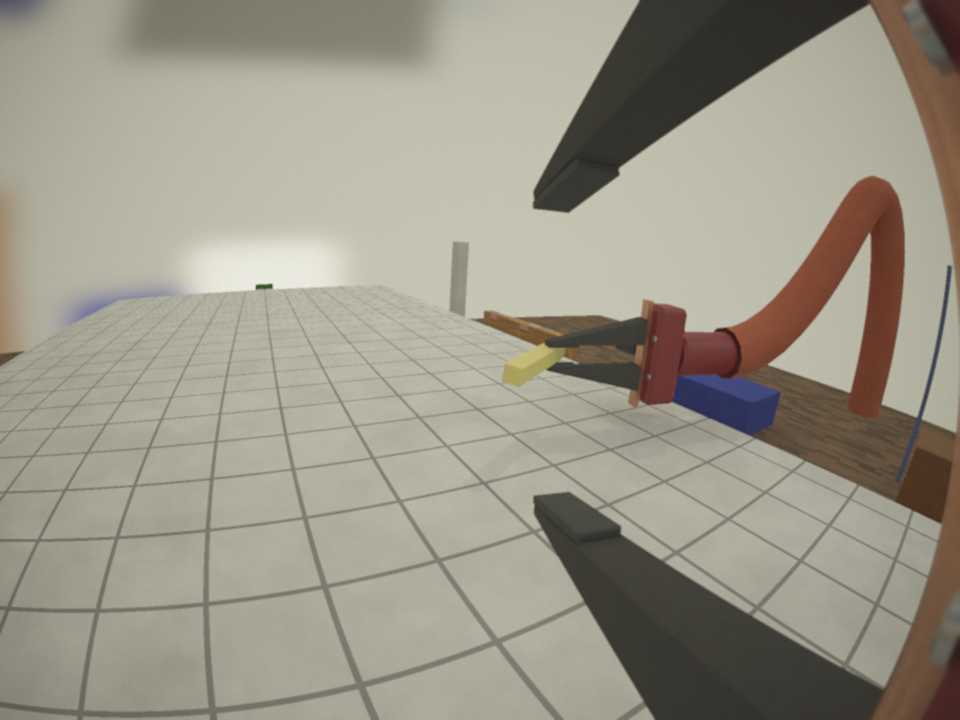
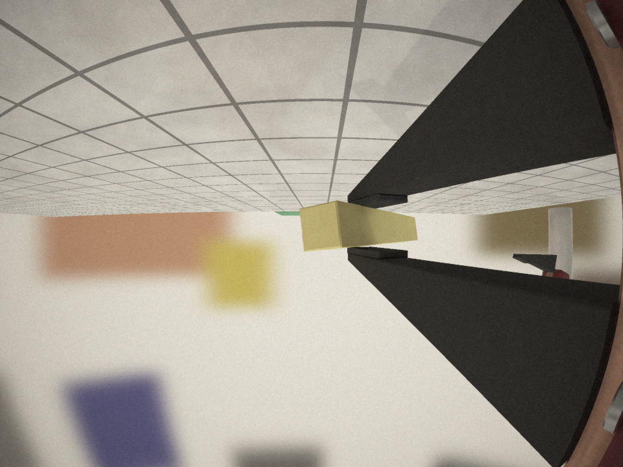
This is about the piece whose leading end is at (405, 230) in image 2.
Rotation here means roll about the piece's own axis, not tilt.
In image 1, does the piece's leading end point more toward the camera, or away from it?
toward
